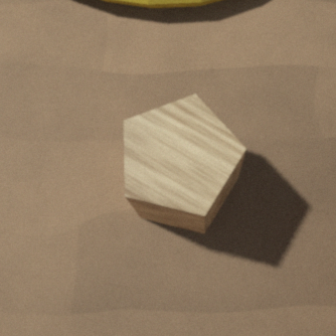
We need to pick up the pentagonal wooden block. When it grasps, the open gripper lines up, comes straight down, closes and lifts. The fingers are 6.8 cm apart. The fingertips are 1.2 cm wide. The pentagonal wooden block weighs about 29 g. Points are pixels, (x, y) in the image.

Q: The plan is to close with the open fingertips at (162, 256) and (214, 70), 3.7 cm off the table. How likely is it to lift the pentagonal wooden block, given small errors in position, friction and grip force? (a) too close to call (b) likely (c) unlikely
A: a
